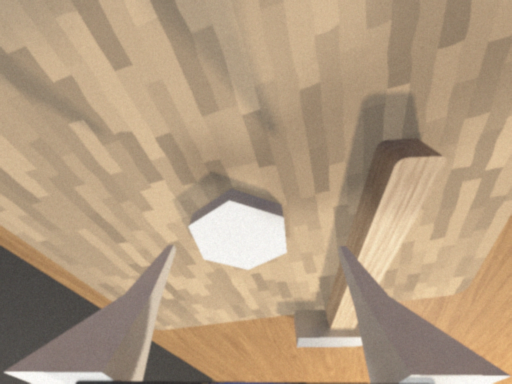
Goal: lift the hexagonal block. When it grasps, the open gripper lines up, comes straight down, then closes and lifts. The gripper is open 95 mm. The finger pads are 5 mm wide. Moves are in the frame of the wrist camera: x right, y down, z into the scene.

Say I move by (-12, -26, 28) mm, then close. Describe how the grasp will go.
A finger catches its edge, and pushes it aside.

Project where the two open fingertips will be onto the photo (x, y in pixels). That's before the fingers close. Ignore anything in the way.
(172, 201) and (305, 201)

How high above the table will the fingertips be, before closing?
9 mm

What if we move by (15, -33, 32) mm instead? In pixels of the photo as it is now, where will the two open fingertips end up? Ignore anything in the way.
(211, 191) and (342, 192)

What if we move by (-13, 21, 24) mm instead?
(168, 268) and (305, 269)

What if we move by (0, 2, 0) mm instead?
(175, 250) and (338, 251)
